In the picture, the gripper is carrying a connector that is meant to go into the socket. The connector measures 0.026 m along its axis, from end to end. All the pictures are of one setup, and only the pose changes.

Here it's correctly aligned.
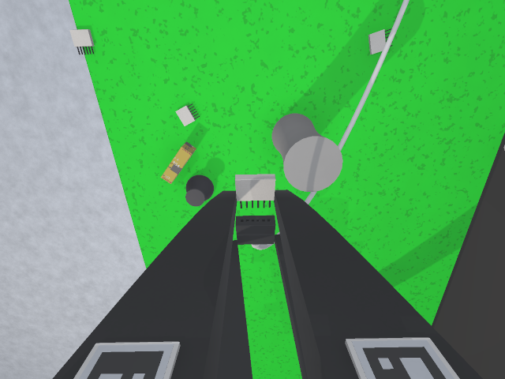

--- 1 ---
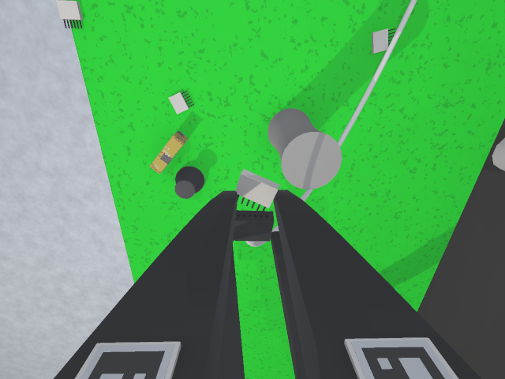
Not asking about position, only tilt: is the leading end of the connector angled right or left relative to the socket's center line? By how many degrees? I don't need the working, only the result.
Left, 11°
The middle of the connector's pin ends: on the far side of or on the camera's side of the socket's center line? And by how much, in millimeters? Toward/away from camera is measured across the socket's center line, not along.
Far side, 3.9 mm
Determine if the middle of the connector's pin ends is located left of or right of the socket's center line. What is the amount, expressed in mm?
Left, 2.6 mm
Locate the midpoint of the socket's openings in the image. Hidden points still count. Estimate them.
[252, 215]
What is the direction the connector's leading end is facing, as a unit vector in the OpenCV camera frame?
[-0.25, 0.64, 0.73]

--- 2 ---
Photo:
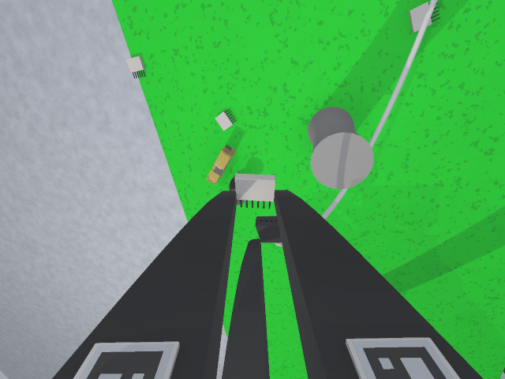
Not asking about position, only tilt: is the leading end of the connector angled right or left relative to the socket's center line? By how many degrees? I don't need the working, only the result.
Left, 11°
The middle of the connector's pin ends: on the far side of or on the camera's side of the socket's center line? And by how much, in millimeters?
Camera's side, 4.7 mm
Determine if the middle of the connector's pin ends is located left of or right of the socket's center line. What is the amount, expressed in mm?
Left, 9.2 mm
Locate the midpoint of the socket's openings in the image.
[273, 220]
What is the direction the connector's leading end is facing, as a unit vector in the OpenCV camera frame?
[0.01, 0.70, 0.71]

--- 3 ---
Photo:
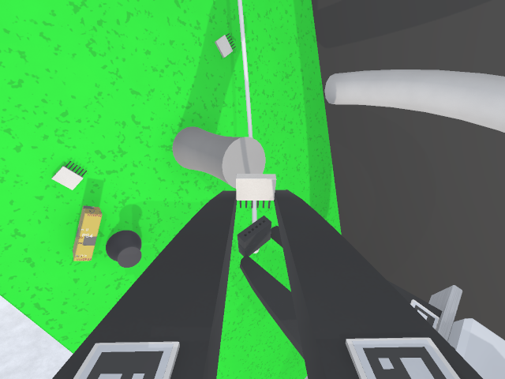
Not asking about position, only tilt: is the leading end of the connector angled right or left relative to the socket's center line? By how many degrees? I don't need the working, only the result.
Left, 2°
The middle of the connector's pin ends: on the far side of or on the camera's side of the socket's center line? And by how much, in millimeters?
Camera's side, 4.3 mm
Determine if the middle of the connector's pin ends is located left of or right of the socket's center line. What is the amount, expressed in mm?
Right, 0.1 mm
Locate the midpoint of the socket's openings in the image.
[254, 228]
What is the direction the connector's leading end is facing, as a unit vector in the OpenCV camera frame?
[-0.02, 0.72, 0.70]
